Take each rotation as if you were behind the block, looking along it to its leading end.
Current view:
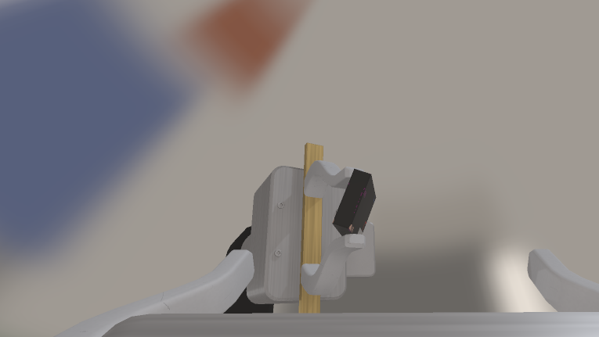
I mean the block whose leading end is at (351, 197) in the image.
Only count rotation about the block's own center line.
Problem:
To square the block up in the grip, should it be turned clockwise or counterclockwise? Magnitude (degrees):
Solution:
21.3° clockwise
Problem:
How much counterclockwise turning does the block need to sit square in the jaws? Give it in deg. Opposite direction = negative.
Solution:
-21.3
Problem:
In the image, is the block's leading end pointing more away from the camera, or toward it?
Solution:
Toward
